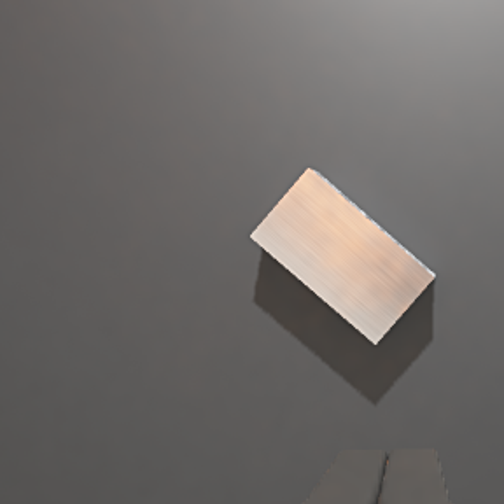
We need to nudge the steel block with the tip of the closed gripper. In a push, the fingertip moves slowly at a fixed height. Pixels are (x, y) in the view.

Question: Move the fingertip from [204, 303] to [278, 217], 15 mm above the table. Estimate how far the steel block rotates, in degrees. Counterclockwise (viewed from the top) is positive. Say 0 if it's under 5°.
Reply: -29
